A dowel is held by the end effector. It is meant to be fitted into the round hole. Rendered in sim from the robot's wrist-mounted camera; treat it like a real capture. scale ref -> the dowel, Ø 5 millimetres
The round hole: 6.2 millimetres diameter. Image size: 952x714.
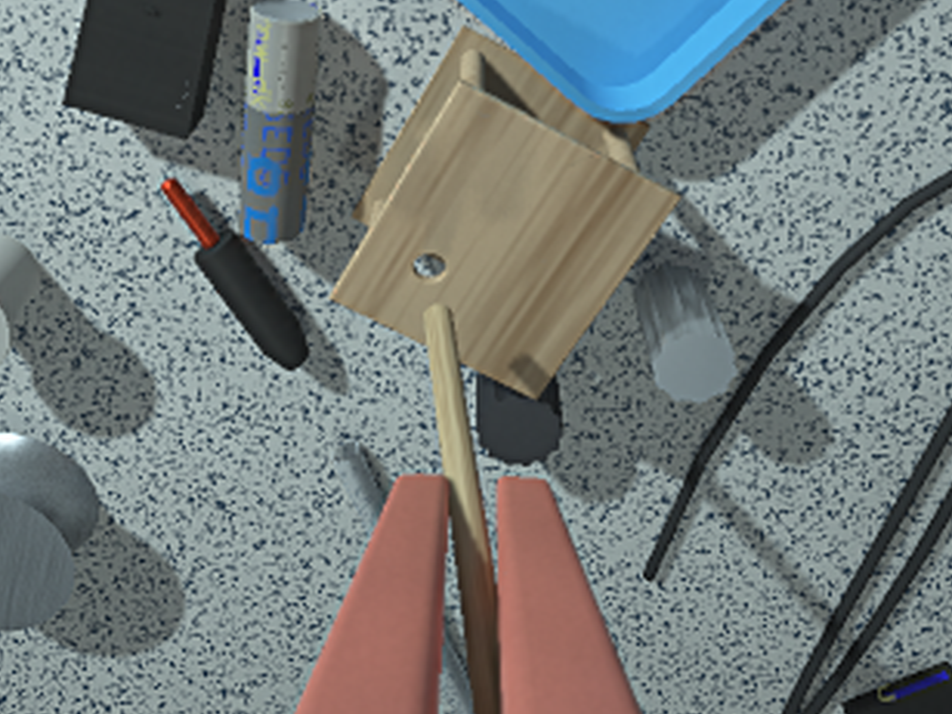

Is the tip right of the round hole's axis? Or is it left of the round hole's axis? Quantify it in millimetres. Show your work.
Tip at (437, 314), round hole at (430, 268)
Gap along the axis ≈ 11.5 mm
Pushed straight in, it lands at (440, 274)
Its miss has a component of 11.3 px right
Scale that way ≈ 5.35 px/mm
Offset = 11.3 / 5.35 = 2.1 mm
Final answer: 2.1 mm right
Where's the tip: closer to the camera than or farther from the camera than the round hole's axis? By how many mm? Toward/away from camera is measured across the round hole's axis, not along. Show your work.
Tip at (437, 314), round hole at (430, 268)
Gap along the axis ≈ 11.5 mm
Pushed straight in, it lands at (440, 274)
Its miss has a component of 5.3 px farther from the camera
Scale that way ≈ 4.62 px/mm
Offset = 5.3 / 4.62 = 1.1 mm
Final answer: 1.1 mm farther
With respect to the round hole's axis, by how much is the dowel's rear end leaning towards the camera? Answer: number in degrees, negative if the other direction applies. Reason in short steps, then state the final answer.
Tip at (437, 314)
50 mm back along its center line: (484, 631)
If it were straight, that would be at (416, 589)
The difference has a component of 46.7 px farther from the camera
At about 6.26 px/mm, that's 46.7 / 6.26 = 7.5 mm
Its rear end leans asin(7.5 / 50) = 9° that way, so its tip points closer to the camera
Final answer: -9
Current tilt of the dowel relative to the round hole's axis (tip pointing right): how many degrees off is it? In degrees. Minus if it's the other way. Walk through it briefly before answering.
Tip at (437, 314)
50 mm back along its center line: (484, 631)
If it were straight, that would be at (416, 589)
The difference has a component of 72.2 px right
At about 8.34 px/mm, that's 72.2 / 8.34 = 8.7 mm
Its rear end leans asin(8.7 / 50) = 10° that way, so its tip points left
Final answer: -10
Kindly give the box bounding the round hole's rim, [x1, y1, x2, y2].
[413, 254, 446, 282]
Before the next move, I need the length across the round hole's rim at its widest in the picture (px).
33
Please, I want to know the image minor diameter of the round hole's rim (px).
28
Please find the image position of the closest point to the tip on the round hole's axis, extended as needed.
(426, 307)
